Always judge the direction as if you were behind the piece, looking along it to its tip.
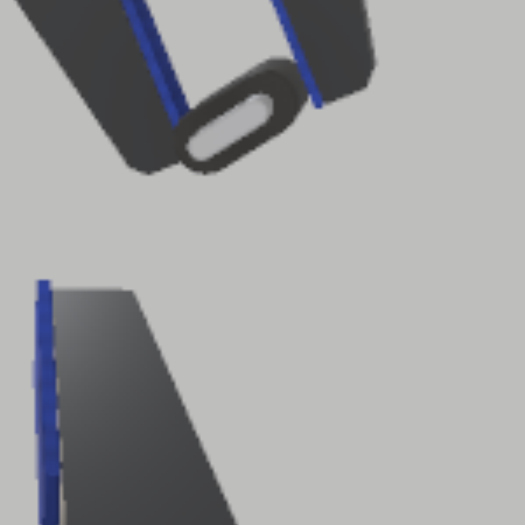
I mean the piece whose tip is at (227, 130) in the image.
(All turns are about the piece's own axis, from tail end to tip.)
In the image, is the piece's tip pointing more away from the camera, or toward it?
Toward
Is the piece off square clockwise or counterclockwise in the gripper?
Clockwise
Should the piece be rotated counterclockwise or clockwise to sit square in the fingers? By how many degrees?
10.4° counterclockwise
